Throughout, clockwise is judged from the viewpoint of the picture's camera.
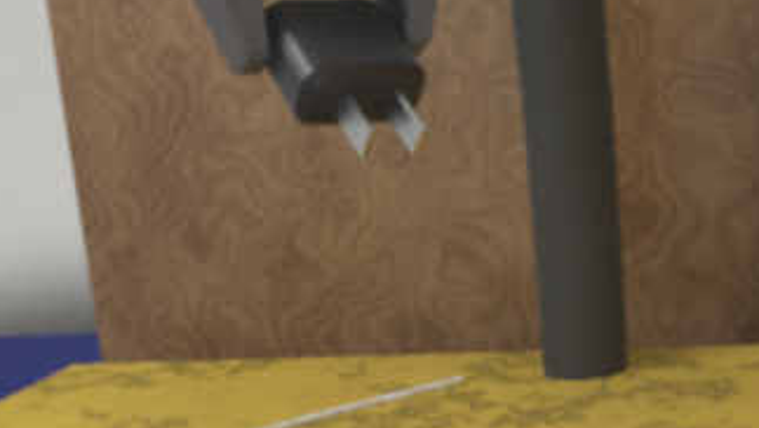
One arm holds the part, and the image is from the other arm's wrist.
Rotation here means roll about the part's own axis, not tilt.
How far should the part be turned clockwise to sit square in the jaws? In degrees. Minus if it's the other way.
-6
